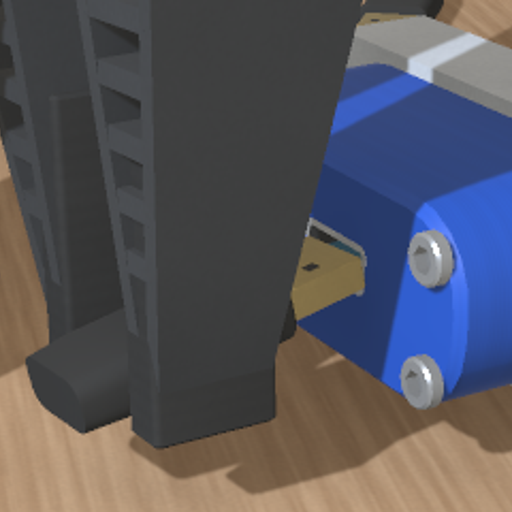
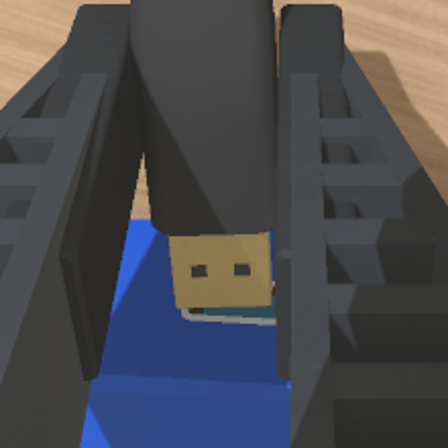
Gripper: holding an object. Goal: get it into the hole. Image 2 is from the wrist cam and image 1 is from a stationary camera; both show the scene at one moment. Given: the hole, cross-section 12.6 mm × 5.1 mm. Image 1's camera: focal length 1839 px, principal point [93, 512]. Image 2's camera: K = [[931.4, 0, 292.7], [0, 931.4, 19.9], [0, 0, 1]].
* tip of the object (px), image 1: [337, 260]
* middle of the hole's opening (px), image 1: [334, 256]
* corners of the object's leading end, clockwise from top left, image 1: [308, 234], [361, 257], [367, 288], [314, 264]
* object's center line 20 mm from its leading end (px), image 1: [211, 320]
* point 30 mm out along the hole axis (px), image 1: [134, 300]
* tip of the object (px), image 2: [225, 296]
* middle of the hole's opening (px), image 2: [239, 300]
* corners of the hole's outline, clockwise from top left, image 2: [193, 282], [290, 287], [288, 319], [187, 314]
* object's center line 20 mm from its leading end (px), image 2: [214, 159]
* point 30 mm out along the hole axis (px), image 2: [231, 117]
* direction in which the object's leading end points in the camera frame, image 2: [0.04, 0.93, 0.38]
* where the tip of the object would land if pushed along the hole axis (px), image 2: [225, 300]
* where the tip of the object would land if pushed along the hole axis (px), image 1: [342, 259]
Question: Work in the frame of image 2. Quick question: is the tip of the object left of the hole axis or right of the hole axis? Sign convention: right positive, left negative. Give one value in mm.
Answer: -2
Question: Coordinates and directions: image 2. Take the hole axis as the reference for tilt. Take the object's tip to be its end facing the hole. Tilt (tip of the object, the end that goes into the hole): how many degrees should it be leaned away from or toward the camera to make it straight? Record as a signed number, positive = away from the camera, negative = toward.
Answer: 12°
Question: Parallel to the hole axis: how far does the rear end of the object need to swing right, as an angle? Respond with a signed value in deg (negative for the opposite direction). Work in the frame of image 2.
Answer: 1
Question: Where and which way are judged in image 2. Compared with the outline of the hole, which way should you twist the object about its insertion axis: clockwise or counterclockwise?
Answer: Twist it clockwise.
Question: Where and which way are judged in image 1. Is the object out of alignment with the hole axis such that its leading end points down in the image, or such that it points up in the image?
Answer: up
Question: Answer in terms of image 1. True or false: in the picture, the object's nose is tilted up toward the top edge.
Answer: True
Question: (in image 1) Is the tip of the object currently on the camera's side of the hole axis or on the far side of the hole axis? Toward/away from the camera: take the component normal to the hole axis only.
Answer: camera's side
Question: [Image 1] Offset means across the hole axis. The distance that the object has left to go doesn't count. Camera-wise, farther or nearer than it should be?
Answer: Nearer
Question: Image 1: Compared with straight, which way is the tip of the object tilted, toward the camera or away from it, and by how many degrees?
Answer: Toward the camera, 2°
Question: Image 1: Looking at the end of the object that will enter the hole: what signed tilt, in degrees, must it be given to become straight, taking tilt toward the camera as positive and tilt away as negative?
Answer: -2°
